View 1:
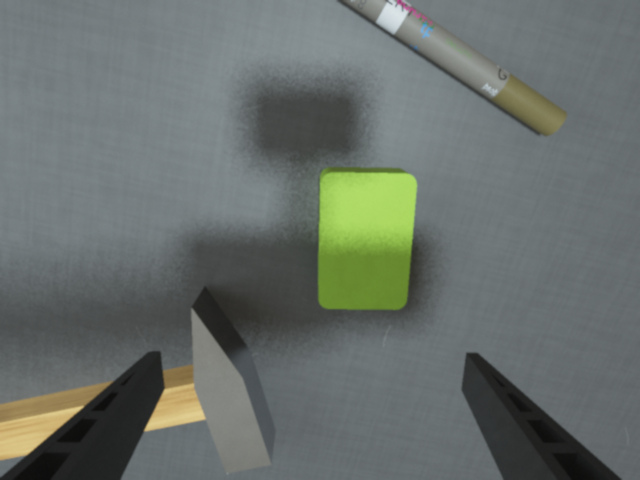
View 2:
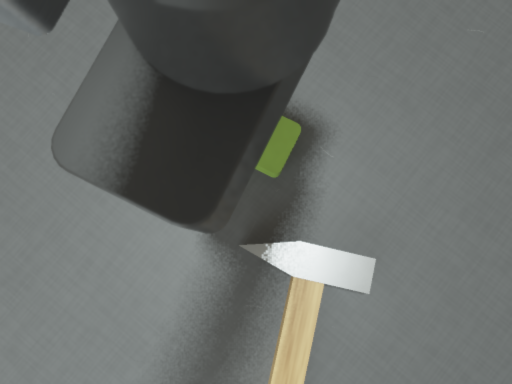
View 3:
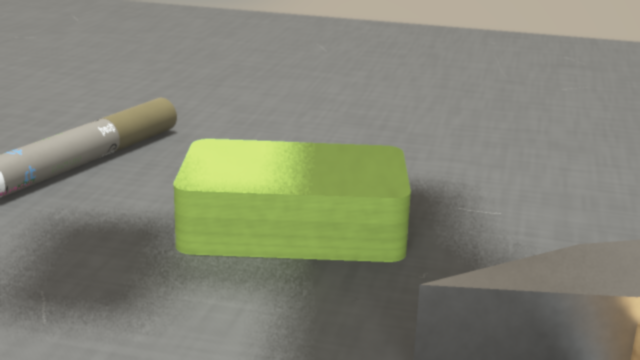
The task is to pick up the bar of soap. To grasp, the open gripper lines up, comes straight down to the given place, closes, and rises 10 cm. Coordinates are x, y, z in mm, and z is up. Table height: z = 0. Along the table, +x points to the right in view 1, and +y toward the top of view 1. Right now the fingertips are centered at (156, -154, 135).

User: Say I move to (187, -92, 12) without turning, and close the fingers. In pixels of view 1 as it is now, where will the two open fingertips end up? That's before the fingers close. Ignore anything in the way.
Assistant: (280, 146) and (455, 148)

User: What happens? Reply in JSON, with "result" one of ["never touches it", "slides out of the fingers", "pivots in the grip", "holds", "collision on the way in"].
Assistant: {"result": "never touches it"}

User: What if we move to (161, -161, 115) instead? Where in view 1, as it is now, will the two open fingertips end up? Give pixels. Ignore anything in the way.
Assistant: (195, 353) and (456, 354)

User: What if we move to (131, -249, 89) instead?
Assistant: (164, 479) and (362, 479)

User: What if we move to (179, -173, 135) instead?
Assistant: (236, 417) and (524, 417)

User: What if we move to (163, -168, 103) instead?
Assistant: (209, 353) and (449, 354)

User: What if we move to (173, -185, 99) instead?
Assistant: (238, 382) and (467, 383)

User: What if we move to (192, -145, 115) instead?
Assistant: (275, 316) and (543, 318)

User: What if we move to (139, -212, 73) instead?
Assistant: (183, 396) and (377, 397)

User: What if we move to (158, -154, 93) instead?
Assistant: (200, 312) and (433, 313)
